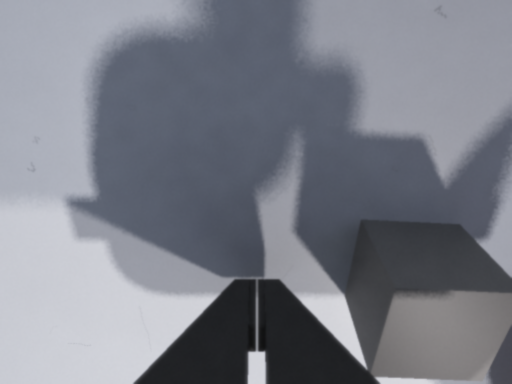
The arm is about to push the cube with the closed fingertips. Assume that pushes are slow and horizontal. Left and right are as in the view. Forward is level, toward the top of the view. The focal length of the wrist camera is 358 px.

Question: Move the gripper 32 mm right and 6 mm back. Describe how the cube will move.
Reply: It slides, and turns counterclockwise by about 35° (seen from above).

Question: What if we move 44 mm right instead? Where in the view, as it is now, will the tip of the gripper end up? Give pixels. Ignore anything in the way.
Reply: (402, 290)

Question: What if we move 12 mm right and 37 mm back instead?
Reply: (292, 373)
